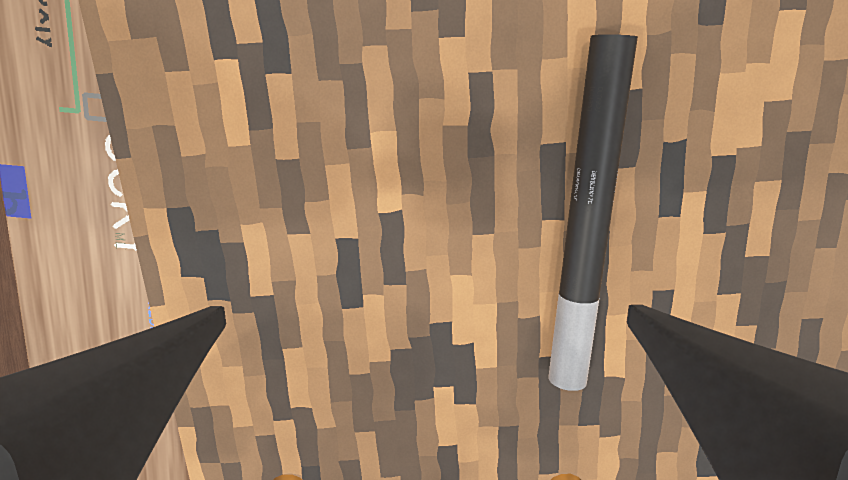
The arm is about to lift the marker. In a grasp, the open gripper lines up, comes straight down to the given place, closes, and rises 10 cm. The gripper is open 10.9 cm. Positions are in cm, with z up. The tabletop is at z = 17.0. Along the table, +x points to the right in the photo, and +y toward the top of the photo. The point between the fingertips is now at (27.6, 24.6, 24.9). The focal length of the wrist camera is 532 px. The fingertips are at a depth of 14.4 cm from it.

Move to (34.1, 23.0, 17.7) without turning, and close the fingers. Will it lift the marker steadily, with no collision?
Yes

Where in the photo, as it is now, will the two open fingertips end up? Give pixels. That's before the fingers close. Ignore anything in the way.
(450, 272) and (717, 271)

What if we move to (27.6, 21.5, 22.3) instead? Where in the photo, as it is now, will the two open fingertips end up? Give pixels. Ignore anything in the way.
(263, 362) and (588, 361)

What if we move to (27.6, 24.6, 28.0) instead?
(173, 379) and (680, 377)

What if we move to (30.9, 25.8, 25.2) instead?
(340, 277) and (762, 275)
